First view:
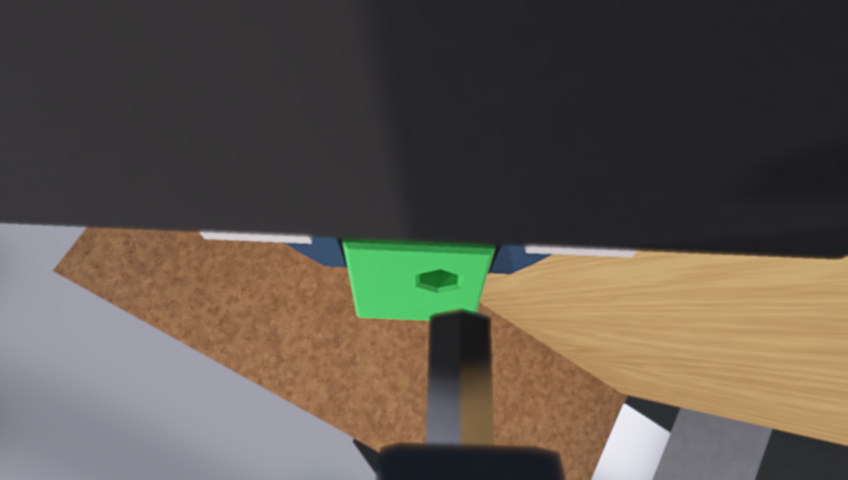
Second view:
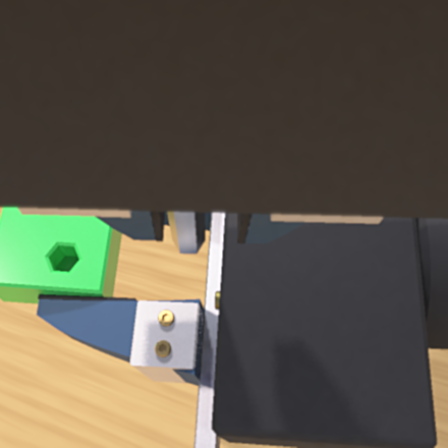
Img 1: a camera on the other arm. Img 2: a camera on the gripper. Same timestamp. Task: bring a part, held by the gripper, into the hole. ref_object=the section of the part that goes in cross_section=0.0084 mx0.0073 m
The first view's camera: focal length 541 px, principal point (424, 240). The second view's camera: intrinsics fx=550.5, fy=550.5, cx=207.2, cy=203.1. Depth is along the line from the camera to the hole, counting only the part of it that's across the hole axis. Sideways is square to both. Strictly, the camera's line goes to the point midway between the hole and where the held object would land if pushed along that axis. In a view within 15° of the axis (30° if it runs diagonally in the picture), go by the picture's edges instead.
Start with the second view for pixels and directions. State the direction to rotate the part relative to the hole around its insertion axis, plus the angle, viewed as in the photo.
clockwise, 3°
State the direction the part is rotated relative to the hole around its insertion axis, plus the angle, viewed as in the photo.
counterclockwise, 3°
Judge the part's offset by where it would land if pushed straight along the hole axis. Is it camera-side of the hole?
Yes.
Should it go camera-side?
No.
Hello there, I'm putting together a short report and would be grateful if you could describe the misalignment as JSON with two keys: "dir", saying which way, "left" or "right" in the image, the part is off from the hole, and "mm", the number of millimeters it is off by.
{"dir": "right", "mm": 33.1}
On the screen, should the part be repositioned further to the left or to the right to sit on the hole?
It should be repositioned further to the left.
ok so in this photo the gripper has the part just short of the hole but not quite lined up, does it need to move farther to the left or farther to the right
farther to the left
